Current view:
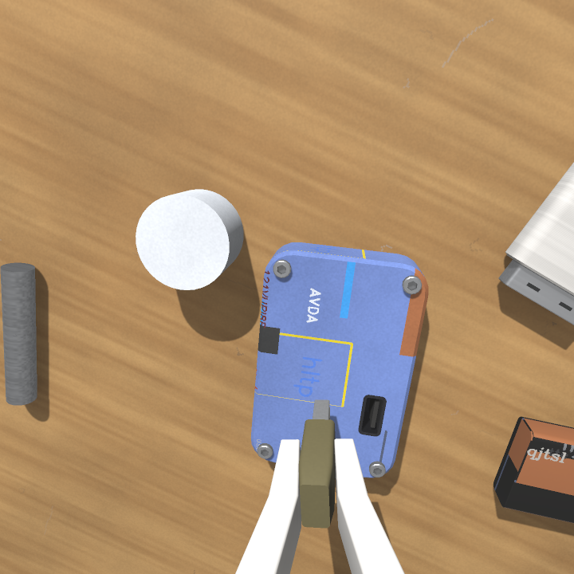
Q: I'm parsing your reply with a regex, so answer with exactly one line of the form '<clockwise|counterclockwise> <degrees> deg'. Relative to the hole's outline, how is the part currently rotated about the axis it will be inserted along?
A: counterclockwise 9 deg

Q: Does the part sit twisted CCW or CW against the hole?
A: It sits twisted 9° CCW.

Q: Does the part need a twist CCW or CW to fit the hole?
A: It needs a 9° twist CW.

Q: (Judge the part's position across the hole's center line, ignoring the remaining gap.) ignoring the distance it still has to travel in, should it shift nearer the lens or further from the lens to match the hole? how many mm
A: further from the lens, 4.1 mm

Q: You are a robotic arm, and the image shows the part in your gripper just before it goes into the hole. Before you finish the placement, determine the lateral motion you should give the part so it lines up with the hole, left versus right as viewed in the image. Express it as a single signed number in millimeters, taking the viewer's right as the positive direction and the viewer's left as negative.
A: +15.3 mm

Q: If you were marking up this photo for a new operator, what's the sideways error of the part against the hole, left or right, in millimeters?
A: Left, 15.3 mm
